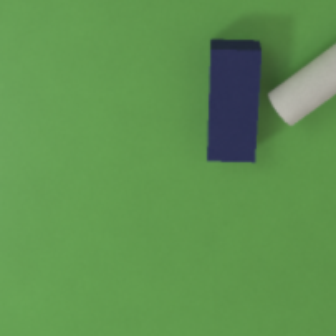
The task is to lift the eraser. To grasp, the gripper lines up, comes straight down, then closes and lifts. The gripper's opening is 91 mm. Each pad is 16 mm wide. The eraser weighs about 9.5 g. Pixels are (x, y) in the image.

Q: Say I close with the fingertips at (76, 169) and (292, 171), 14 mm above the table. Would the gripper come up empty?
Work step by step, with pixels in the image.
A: Way in: clear.
Between the pads: nothing. They close 2 mm short of it.
Answer: Yes.
